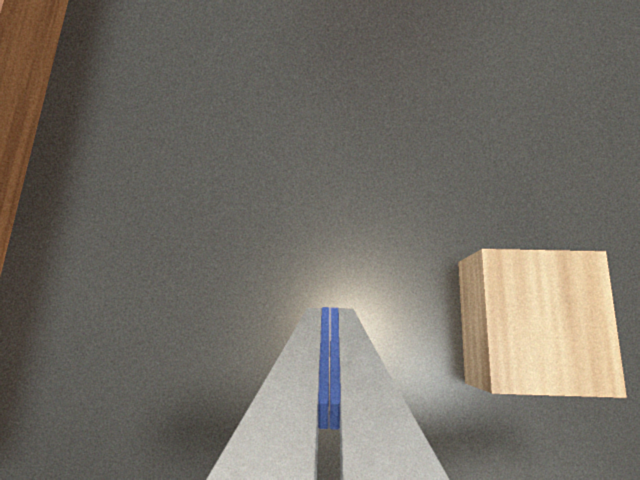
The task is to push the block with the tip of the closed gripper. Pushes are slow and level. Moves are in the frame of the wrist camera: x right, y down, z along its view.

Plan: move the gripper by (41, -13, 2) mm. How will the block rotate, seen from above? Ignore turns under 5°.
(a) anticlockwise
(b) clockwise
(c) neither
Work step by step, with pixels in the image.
The push goes from (330, 318) to (496, 266).
In the image, it goes mostly right.
The center of mass is at (531, 321). Projected to the push's height, it's at (535, 320).
The push's line passes above the center of mass.
Pushing right, above the center of mass, turns it clockwise.
Answer: b
